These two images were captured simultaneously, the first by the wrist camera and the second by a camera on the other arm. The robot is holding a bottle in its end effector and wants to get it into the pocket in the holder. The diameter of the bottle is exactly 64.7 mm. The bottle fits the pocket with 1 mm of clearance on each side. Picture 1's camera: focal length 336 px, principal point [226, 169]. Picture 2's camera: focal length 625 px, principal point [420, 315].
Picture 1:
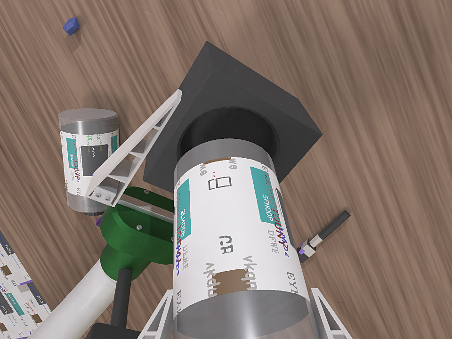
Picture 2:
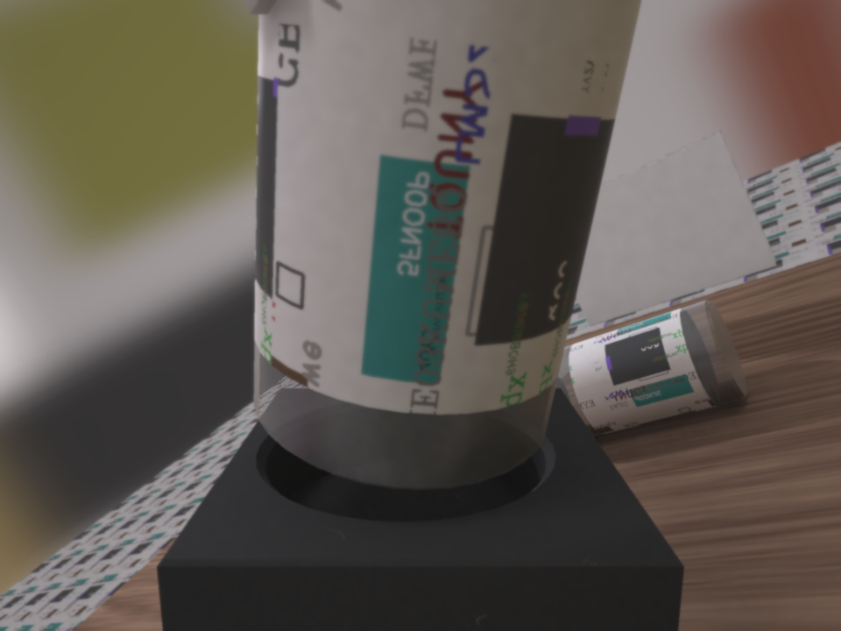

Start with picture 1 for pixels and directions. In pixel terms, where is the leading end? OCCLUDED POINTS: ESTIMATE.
[224, 173]
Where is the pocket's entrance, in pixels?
[229, 154]
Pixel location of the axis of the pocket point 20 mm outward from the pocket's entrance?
[232, 171]
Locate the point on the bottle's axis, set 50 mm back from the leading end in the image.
[232, 240]
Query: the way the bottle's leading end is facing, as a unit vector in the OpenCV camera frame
[-0.10, -0.74, 0.67]
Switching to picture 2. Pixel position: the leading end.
[401, 403]
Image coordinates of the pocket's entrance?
[406, 444]
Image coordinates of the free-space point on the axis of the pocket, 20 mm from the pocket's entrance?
[406, 365]
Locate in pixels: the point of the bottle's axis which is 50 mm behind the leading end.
[427, 181]
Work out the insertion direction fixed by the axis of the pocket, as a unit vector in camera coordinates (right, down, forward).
[0.00, 0.98, 0.20]
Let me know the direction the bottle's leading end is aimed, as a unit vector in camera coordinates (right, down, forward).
[-0.11, 0.92, 0.38]
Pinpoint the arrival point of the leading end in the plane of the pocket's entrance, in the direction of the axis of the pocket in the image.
[401, 458]
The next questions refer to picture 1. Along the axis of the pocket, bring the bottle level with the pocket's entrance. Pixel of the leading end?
[222, 161]
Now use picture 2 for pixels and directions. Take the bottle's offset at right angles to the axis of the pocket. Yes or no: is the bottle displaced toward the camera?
Yes
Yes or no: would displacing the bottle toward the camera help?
No
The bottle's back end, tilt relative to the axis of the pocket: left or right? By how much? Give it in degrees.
right, 6 degrees
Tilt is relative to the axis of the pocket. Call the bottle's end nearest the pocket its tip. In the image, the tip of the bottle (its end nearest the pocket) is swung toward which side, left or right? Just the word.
left
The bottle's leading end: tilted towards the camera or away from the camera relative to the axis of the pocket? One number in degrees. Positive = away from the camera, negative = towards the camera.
+11
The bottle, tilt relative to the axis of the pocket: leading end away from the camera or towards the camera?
away
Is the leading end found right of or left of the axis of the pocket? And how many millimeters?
left, 1.1 mm
